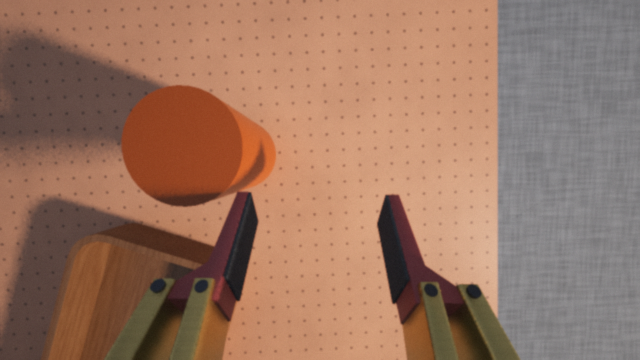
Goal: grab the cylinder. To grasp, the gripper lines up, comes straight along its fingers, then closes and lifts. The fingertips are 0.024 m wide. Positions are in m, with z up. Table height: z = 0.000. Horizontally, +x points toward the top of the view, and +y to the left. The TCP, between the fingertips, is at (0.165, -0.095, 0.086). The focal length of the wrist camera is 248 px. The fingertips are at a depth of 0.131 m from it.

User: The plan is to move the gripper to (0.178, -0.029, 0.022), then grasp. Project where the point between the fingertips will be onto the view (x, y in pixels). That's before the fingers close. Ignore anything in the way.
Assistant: (233, 177)

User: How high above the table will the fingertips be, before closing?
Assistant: 0.022 m

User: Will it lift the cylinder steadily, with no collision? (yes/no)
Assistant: yes
